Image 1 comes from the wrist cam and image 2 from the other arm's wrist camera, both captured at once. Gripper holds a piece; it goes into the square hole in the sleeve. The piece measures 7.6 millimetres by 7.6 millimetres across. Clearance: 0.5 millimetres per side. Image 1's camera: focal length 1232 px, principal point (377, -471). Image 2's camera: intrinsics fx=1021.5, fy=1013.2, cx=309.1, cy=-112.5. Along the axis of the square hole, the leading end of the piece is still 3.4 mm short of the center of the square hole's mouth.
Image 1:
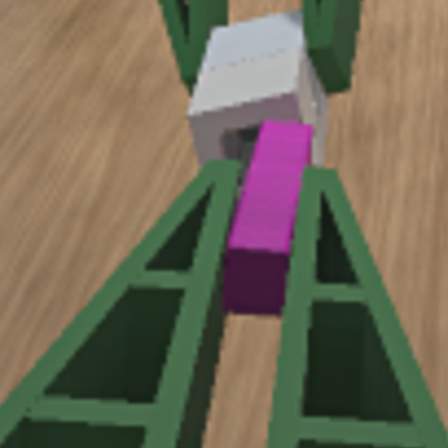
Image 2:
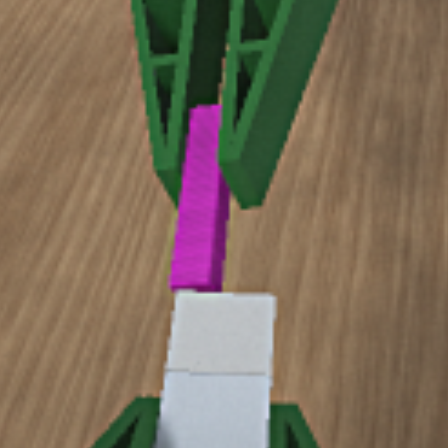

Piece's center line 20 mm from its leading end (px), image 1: (270, 214)
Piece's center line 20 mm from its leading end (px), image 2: (206, 189)
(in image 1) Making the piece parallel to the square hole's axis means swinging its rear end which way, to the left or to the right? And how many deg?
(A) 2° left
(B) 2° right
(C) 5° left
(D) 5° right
B
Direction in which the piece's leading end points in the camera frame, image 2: [-0.03, 0.70, -0.71]
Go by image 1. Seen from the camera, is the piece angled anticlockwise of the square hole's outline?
No
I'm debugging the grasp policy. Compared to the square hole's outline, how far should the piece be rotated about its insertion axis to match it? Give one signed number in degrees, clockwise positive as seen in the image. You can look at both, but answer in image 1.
-17°
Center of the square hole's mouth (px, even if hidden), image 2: (226, 319)
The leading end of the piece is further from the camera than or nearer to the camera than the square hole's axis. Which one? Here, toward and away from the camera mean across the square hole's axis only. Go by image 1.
Nearer
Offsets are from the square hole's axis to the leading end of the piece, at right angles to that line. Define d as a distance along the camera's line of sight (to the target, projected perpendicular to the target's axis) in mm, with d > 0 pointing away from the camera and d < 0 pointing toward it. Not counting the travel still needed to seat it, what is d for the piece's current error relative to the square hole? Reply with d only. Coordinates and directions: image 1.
-4.0
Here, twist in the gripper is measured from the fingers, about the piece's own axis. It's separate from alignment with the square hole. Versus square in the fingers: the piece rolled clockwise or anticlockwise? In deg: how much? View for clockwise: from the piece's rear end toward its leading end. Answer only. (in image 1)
0°
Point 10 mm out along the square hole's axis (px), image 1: (246, 196)
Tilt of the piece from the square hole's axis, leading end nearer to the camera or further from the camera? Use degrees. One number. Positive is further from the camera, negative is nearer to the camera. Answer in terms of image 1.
6
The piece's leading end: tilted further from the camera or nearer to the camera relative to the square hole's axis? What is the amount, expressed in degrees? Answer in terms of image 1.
Further, 6°
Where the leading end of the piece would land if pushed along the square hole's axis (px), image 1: (288, 135)
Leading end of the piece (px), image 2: (195, 293)
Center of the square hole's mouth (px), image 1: (253, 156)
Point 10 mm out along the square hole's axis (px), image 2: (231, 267)
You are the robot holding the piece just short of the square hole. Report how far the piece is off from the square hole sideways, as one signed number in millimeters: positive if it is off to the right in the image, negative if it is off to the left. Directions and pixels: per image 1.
+4.5 mm
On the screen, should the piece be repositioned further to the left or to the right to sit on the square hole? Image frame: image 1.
It should be repositioned further to the left.
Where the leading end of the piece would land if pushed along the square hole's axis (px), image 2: (193, 311)
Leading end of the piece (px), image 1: (286, 148)
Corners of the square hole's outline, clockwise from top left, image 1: (219, 135), (275, 122), (288, 178), (232, 190)
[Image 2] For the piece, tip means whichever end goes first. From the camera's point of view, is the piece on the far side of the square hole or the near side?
The near side
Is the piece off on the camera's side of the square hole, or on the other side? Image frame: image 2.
the camera's side
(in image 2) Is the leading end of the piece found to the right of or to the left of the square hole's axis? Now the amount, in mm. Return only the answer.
Left, 5.8 mm
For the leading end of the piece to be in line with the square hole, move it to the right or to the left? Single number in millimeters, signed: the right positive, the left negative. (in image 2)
5.8
